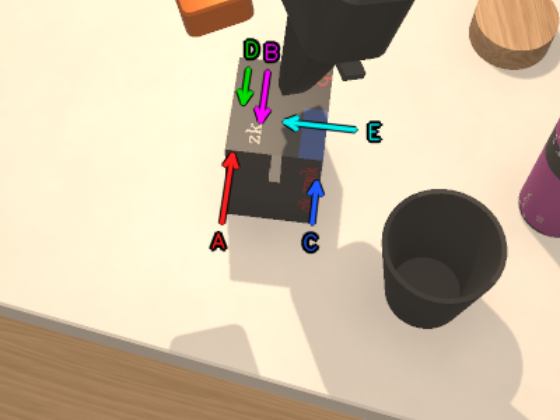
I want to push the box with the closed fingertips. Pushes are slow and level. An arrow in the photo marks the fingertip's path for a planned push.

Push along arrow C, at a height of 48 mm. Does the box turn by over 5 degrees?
Yes

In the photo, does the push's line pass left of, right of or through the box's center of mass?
Right of it

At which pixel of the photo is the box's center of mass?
(278, 143)

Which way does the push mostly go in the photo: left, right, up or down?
up

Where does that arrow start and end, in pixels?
From (312, 223) to (316, 182)
